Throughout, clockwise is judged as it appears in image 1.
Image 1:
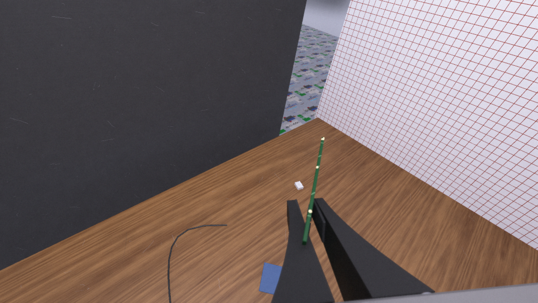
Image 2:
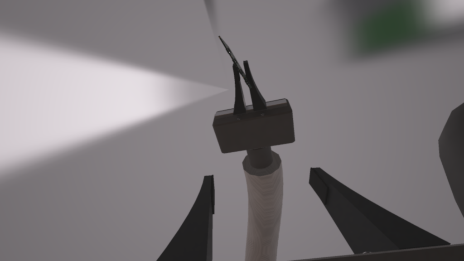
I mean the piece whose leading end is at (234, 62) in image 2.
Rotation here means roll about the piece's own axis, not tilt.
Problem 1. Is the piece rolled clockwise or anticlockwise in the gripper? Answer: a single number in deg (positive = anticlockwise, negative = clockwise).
-20
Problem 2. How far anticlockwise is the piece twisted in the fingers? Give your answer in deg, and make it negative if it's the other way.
-20
